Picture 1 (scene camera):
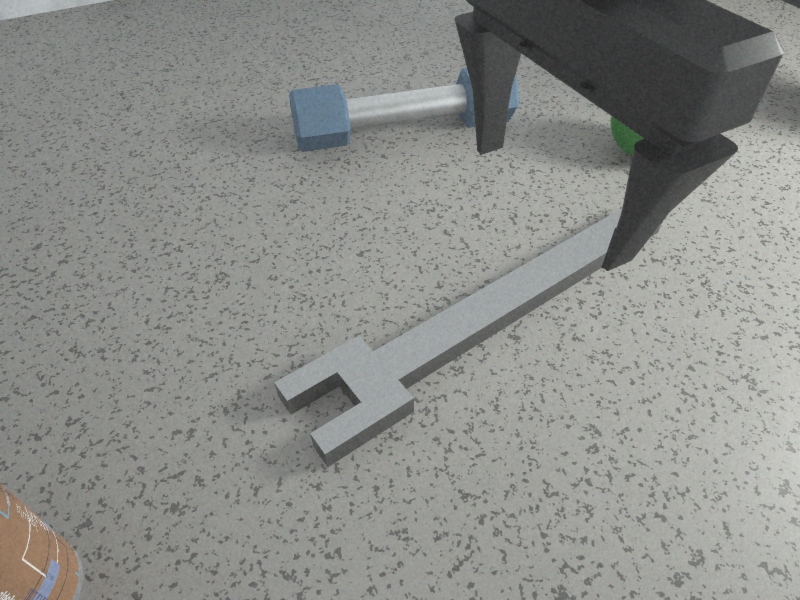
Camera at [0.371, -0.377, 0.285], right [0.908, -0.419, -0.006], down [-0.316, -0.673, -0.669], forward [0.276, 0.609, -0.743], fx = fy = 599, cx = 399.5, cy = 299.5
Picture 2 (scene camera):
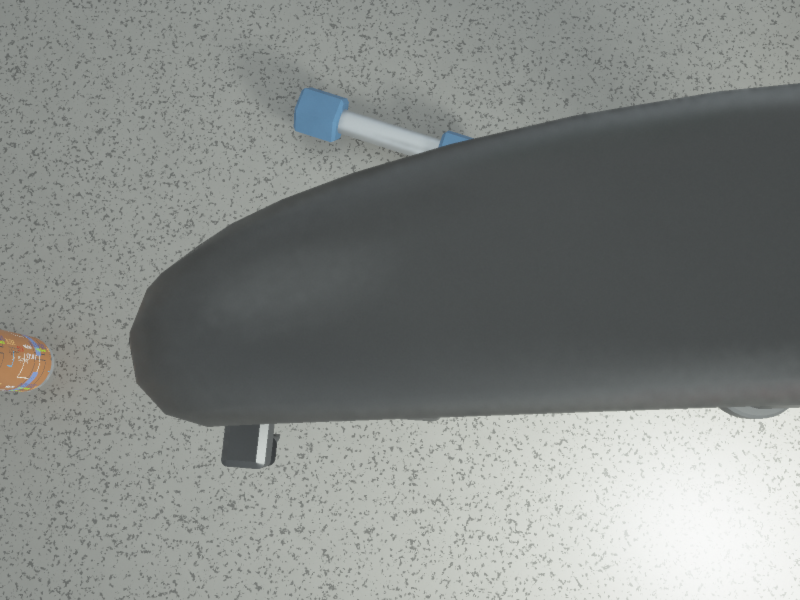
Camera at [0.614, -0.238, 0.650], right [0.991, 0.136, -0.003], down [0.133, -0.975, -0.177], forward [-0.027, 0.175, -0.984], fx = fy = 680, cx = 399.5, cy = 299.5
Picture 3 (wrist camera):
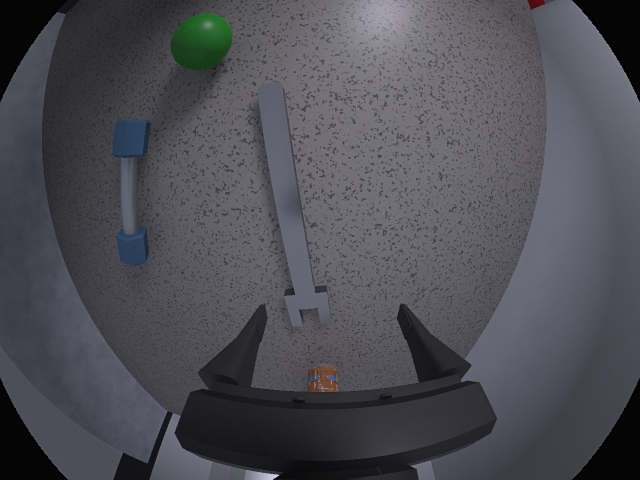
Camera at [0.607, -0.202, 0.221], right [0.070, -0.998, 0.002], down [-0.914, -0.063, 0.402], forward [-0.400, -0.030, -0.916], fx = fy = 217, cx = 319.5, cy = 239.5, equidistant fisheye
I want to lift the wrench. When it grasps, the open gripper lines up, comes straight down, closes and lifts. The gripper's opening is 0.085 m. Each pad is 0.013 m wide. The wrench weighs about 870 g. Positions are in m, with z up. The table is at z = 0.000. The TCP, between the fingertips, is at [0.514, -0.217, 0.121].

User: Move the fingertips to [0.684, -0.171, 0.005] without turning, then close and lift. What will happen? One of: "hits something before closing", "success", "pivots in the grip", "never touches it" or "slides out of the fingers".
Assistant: never touches it

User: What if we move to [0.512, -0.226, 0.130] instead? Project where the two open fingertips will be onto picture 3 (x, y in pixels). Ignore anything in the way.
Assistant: [278, 325] and [415, 321]

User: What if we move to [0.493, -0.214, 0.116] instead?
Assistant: [265, 327] and [384, 327]

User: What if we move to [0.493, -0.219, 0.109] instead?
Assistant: [274, 321] and [389, 320]

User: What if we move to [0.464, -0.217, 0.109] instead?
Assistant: [274, 346] and [377, 345]

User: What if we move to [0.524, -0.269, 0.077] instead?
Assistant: [343, 268] and [439, 266]

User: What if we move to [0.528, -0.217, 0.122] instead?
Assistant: [264, 296] and [405, 295]

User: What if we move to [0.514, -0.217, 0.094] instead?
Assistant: [273, 287] and [388, 287]

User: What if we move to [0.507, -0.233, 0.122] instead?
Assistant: [291, 323] and [417, 318]
